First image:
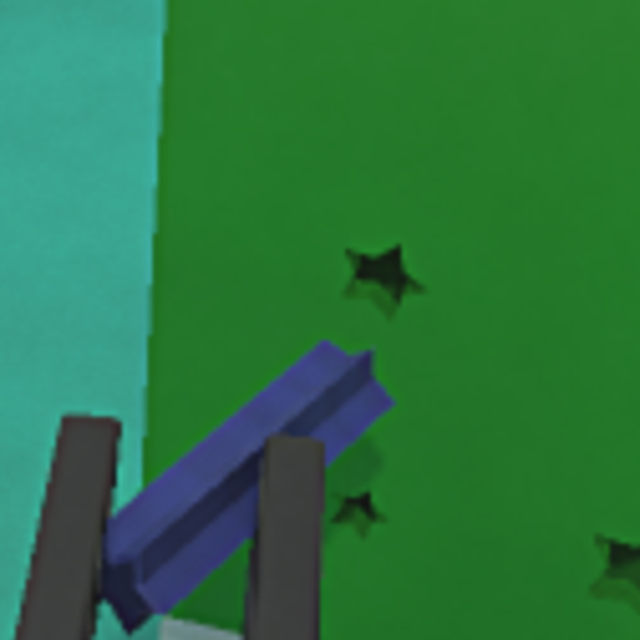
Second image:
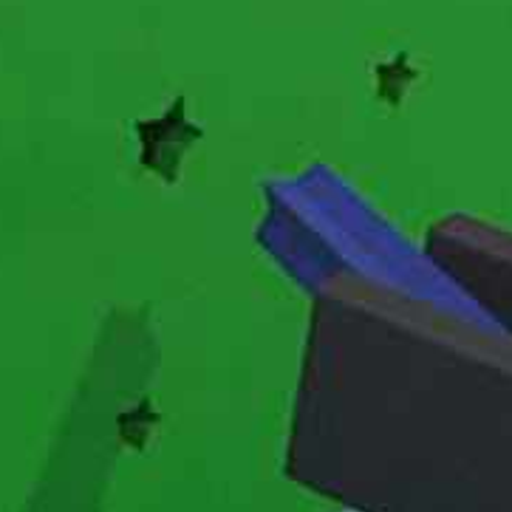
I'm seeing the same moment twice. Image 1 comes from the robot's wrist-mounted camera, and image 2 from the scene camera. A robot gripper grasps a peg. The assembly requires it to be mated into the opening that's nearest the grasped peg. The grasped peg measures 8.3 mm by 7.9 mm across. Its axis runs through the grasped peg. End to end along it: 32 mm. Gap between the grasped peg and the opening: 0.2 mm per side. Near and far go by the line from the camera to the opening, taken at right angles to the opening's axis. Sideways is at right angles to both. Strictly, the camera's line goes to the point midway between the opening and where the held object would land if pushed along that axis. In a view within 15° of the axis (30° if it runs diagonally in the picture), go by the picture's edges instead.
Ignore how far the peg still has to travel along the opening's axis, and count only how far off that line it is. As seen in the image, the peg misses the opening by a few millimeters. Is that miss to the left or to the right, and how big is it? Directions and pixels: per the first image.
To the right, 1.0 mm
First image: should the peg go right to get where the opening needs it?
no
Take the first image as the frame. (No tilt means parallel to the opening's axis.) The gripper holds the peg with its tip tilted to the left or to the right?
The tip is tilted to the right.
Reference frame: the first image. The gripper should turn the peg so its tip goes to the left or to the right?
So the tip goes to the left.
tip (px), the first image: (356, 377)
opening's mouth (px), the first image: (380, 281)
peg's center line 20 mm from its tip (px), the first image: (217, 500)
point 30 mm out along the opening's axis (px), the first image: (298, 497)
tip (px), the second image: (293, 205)
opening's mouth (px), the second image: (165, 143)
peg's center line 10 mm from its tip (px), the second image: (349, 258)
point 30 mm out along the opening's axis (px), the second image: (433, 288)
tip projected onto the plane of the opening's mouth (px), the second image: (174, 140)
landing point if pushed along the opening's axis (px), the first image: (391, 283)
